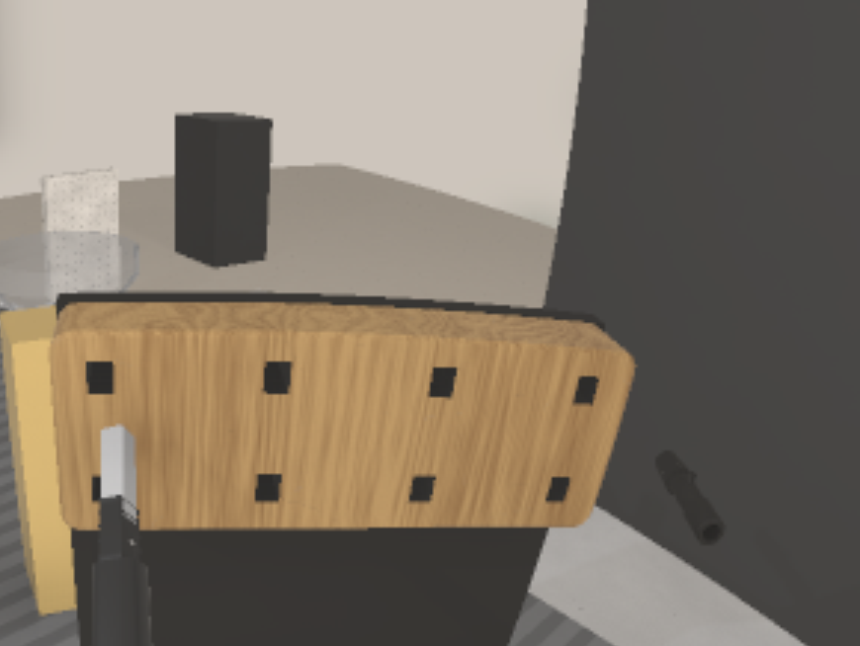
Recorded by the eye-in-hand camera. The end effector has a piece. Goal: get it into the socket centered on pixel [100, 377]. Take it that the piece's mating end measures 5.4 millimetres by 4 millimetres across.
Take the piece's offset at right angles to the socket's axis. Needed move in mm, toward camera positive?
10 mm

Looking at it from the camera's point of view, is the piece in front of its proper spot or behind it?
behind

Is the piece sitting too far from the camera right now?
Yes

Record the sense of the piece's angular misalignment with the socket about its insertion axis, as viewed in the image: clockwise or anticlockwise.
anticlockwise

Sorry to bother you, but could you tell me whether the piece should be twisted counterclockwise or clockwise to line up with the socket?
Clockwise

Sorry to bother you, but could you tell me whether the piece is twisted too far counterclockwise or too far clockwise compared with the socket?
Counterclockwise

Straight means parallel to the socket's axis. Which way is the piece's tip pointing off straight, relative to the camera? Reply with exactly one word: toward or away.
toward

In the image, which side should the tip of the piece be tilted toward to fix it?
Right

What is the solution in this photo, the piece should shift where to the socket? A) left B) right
A

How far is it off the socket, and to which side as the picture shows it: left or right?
4 mm to the right
